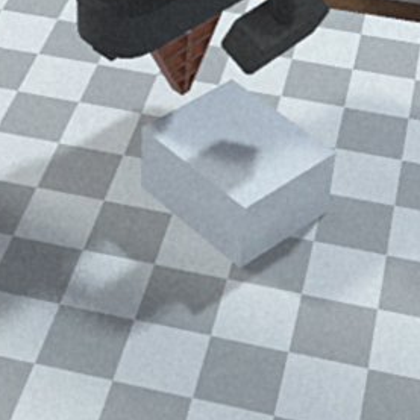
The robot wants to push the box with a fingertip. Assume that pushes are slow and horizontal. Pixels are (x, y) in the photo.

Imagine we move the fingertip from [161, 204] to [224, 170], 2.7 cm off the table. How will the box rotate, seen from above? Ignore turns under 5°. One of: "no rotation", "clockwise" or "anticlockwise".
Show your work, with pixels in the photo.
In the photo, it goes mostly right.
The center of mass is at [235, 169]. Projected to the push's height, it's at [236, 162].
The push's line passes through the center of mass.
Pushing right, through the center of mass, slides it with almost no turn.
Answer: no rotation
